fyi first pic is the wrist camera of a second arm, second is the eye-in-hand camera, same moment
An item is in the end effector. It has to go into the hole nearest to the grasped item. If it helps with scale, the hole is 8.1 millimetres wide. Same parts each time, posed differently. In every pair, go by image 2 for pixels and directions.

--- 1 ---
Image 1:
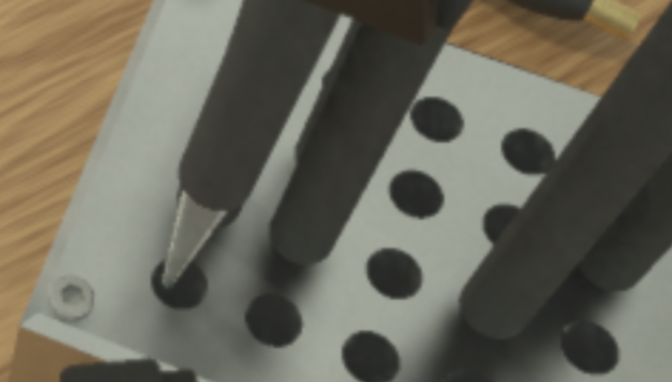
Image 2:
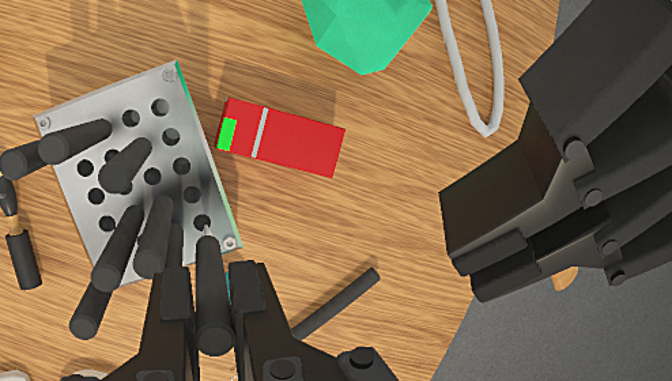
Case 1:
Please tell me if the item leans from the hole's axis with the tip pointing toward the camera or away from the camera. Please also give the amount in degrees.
Away, 2 degrees
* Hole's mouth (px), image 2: (202, 222)
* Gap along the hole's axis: 1.4 mm

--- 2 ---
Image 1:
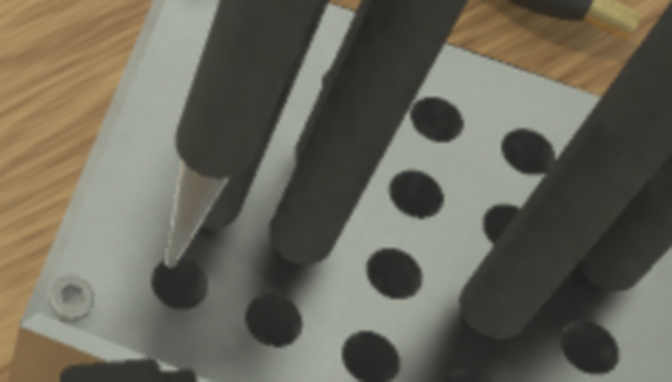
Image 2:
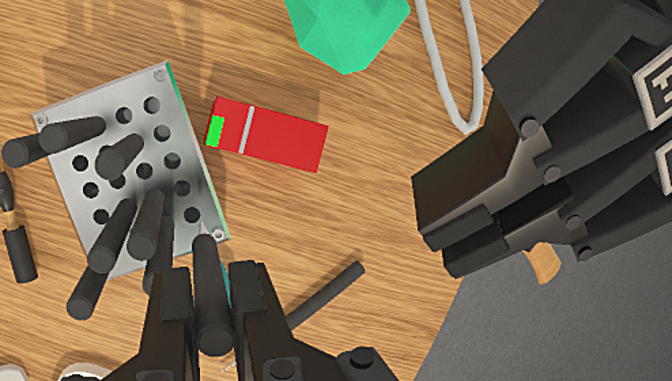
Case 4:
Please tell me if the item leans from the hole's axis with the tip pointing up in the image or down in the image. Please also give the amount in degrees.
0 degrees
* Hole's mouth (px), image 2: (191, 215)
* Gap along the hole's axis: 11.8 mm

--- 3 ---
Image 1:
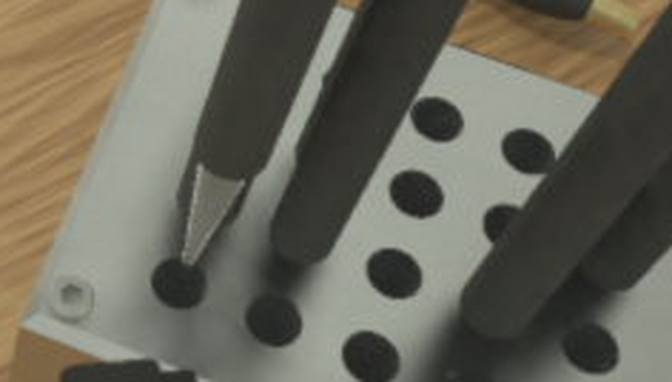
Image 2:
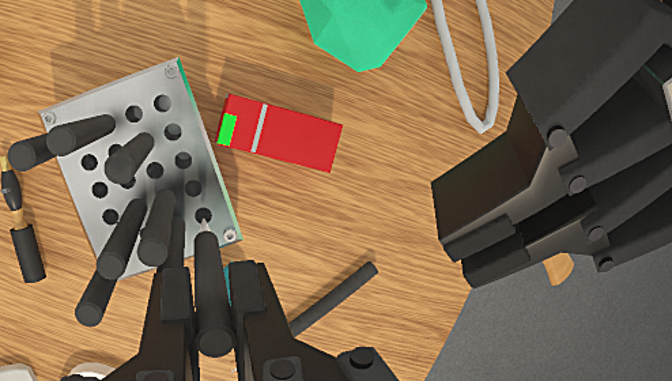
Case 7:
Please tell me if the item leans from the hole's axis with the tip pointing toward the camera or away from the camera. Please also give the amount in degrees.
0 degrees
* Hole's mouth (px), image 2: (203, 215)
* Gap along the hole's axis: 7.2 mm
